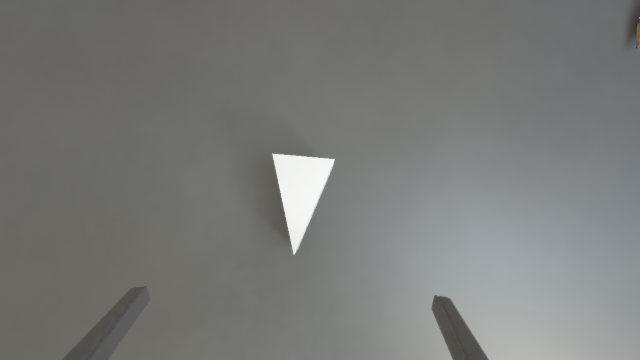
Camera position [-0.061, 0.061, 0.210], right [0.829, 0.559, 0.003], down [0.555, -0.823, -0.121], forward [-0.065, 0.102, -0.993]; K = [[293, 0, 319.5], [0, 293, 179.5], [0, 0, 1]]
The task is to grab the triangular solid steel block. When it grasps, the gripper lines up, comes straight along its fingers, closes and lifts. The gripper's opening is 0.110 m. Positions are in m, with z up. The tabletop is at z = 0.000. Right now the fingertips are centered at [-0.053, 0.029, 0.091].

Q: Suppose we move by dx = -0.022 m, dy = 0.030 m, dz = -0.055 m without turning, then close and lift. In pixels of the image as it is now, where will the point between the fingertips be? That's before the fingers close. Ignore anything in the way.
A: [298, 205]

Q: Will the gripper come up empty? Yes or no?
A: Yes
